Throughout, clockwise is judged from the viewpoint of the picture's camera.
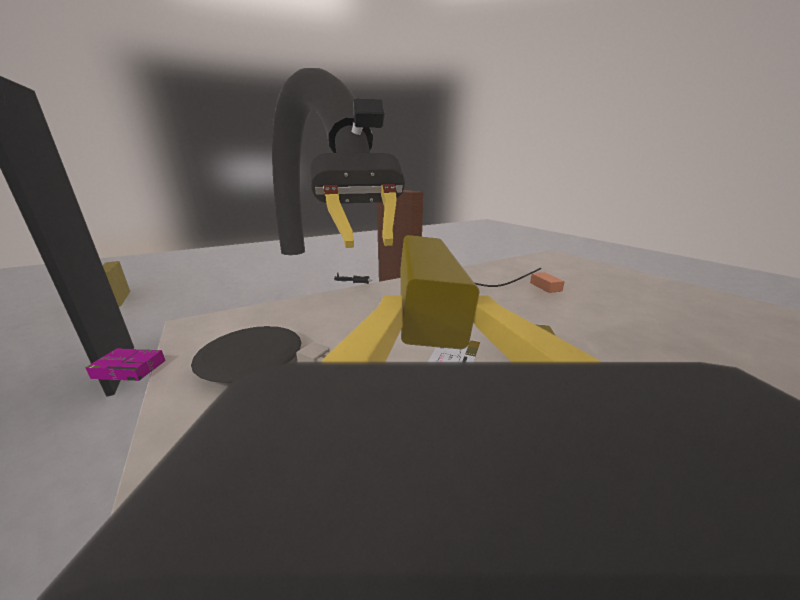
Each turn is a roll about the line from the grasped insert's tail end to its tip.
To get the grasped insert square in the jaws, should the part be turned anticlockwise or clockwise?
anticlockwise
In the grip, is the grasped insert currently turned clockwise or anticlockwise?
clockwise
